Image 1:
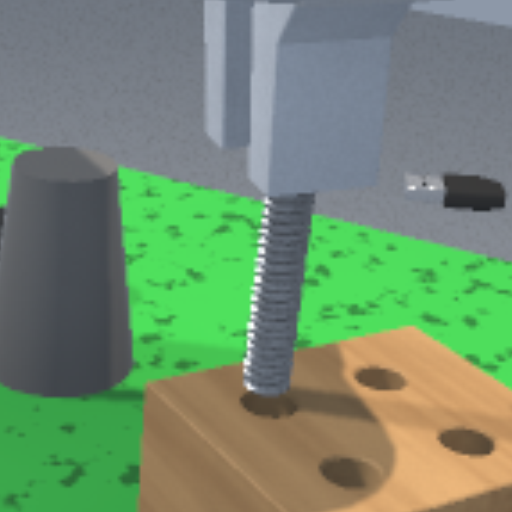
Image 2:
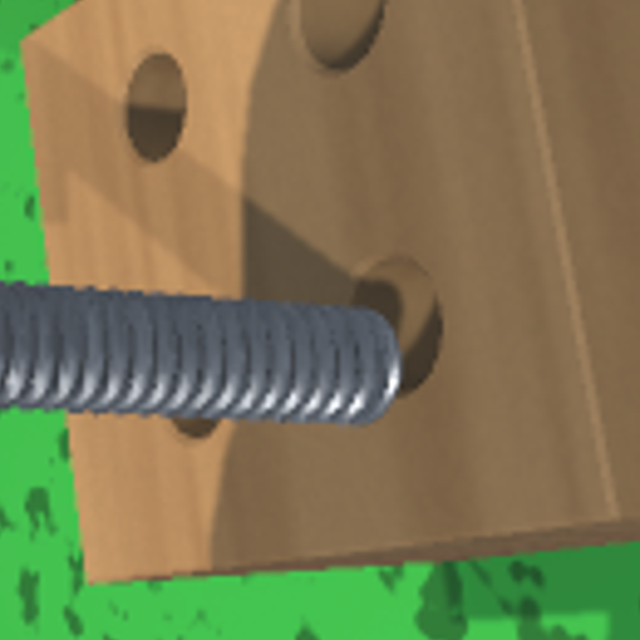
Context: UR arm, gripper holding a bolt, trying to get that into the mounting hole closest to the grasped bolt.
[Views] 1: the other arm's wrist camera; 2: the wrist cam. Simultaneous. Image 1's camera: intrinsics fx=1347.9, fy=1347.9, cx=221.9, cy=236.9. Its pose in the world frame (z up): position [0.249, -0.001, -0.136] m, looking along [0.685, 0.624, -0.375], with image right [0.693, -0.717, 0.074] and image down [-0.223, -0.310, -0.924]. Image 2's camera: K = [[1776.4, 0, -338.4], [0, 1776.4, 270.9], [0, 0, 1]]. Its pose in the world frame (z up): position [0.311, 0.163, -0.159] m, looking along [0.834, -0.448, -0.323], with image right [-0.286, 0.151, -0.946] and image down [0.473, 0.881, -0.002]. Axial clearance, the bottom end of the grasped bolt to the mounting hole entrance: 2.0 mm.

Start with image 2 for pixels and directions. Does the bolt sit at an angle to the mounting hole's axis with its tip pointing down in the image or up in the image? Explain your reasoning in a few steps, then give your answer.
Tip at (362, 366)
20 mm back along its center line: (98, 350)
If it were straight, that would be at (97, 371)
The difference has a component of 21.1 px up in the image
At about 16.22 px/mm, that's 21.1 / 16.22 = 1.3 mm
Its back end leans asin(1.3 / 20) = 4° that way, so its tip points down in the image
=> Down

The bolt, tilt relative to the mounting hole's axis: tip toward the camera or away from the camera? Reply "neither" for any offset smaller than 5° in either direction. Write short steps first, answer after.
Tip at (362, 366)
20 mm back along its center line: (98, 350)
If it were straight, that would be at (97, 371)
The difference has a component of 0.6 px toward the camera
At about 8.99 px/mm, that's 0.6 / 8.99 = 0.1 mm
Its back end leans asin(0.1 / 20) = 0° that way
=> neither

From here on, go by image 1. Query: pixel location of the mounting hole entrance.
(270, 402)

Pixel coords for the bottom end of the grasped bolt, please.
(266, 383)

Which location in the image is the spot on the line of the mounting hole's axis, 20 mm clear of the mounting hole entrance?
(281, 289)

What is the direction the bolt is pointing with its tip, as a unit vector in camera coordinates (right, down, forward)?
[-0.09, 0.90, 0.43]

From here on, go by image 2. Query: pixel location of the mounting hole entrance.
(387, 324)

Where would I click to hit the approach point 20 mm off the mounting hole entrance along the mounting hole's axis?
(125, 327)

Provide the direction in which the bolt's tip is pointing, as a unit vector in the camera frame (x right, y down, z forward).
[0.94, 0.07, 0.32]

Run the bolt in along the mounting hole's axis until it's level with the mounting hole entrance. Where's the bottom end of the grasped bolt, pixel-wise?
(387, 366)

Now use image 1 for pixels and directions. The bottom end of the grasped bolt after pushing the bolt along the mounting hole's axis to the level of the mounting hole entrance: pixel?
(265, 394)
